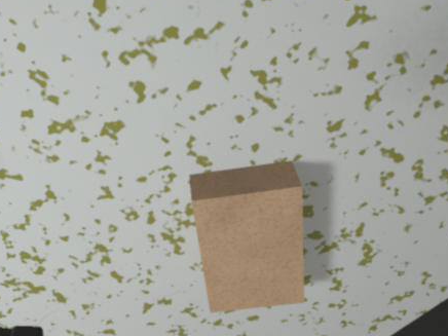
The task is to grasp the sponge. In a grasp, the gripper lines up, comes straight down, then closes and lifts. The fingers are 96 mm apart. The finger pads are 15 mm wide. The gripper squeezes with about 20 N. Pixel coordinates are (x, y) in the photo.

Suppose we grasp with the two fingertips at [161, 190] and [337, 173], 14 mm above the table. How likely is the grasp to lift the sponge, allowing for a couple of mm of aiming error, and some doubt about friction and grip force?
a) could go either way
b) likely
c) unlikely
b
